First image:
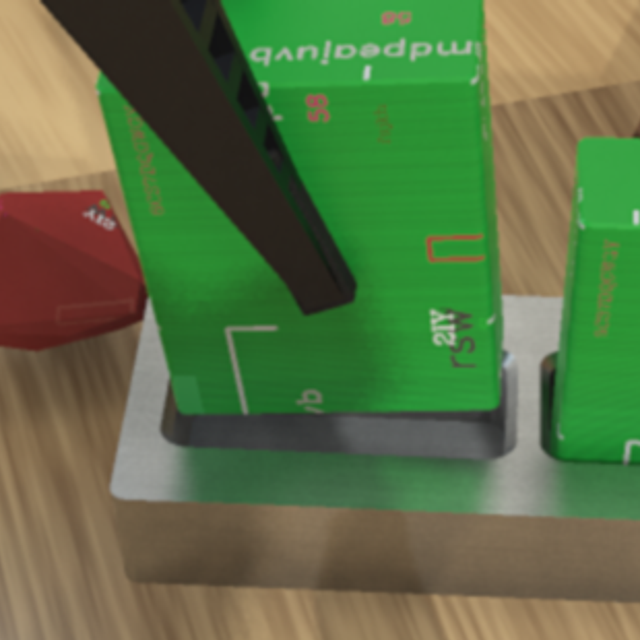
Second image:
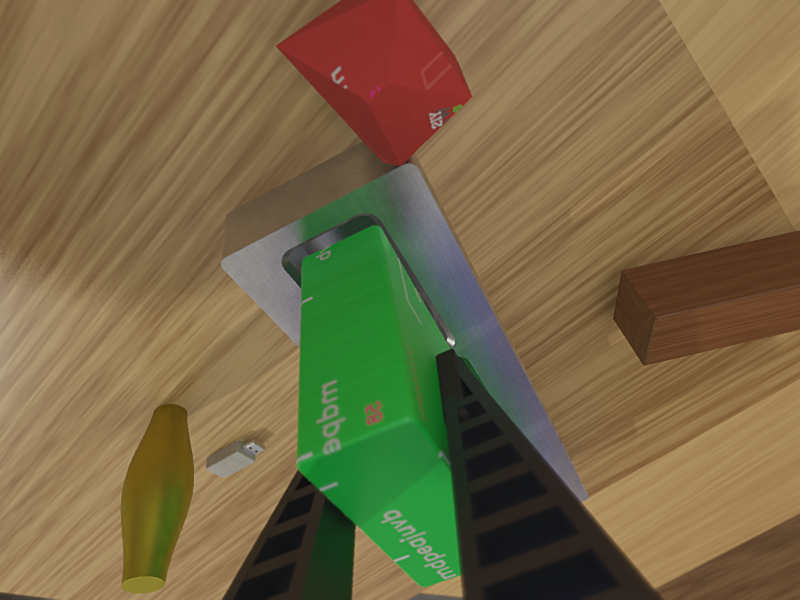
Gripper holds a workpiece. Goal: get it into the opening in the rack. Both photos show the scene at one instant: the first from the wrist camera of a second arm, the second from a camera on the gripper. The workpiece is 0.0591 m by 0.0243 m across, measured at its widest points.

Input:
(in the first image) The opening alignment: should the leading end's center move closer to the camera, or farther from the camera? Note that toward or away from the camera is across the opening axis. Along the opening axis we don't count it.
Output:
Closer
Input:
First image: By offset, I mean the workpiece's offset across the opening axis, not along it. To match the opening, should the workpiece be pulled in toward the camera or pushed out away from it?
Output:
Pulled in
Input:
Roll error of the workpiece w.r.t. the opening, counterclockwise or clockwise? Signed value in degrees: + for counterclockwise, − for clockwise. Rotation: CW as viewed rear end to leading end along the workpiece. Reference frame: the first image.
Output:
-1
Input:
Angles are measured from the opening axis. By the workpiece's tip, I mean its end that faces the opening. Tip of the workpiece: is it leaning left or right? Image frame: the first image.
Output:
Right.
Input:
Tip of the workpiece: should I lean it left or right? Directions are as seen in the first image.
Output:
Left.
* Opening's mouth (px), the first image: x=342, y=395
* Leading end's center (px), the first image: x=342, y=369
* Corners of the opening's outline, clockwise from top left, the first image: x=186, y=341, x=507, y=354, x=506, y=452, x=168, y=438
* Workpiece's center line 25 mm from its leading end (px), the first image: x=325, y=259
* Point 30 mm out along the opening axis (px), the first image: x=338, y=265
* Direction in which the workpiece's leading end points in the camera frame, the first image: [0.07, 0.60, 0.80]
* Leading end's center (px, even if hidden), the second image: x=385, y=314
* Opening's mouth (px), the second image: x=376, y=306
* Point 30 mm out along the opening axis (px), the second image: x=392, y=381
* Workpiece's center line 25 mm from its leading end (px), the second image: x=394, y=372
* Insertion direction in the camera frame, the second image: [-0.17, -0.67, 0.73]
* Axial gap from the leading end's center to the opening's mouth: 5 mm
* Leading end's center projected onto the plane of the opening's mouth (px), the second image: x=382, y=303
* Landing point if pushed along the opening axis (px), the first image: x=343, y=388
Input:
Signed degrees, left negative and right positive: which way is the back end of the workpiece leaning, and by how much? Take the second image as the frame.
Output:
-2°
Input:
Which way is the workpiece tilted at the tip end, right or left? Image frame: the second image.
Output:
Right
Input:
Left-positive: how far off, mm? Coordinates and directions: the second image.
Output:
-2 mm
